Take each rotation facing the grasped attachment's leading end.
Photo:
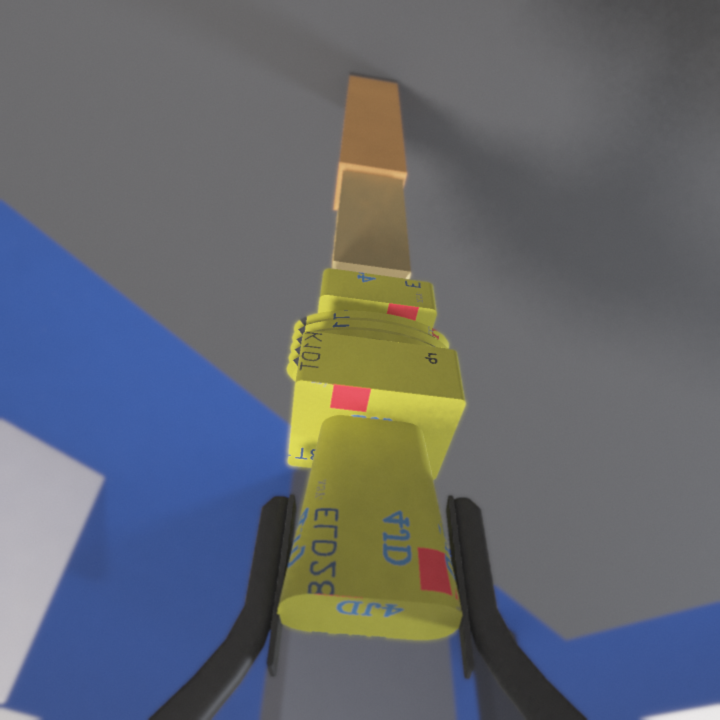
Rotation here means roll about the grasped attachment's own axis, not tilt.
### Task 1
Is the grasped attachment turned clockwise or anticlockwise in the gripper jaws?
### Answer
anticlockwise
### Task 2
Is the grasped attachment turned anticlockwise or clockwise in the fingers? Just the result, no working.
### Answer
anticlockwise
